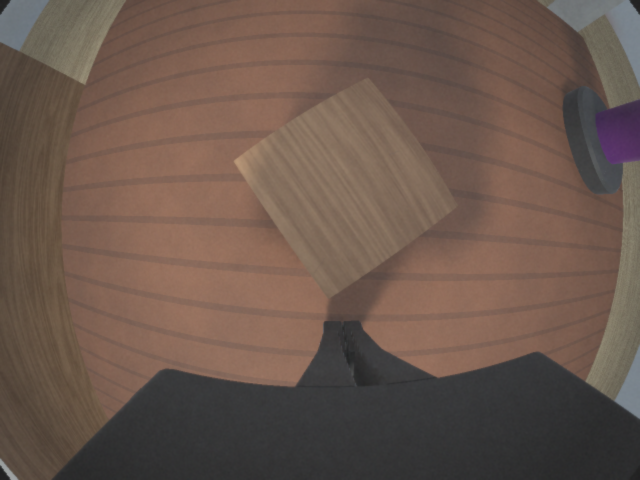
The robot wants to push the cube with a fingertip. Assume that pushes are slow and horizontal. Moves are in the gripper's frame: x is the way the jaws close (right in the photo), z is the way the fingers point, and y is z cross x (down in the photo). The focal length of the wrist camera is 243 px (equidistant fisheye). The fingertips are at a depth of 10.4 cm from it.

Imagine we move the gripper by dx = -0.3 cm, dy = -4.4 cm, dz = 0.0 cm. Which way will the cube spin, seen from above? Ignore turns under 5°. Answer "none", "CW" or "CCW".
CW

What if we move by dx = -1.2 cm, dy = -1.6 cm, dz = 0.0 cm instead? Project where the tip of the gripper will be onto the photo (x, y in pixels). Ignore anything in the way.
(315, 301)

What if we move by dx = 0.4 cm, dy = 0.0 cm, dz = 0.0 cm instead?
(350, 335)

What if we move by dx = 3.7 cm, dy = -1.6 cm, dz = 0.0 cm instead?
(422, 299)
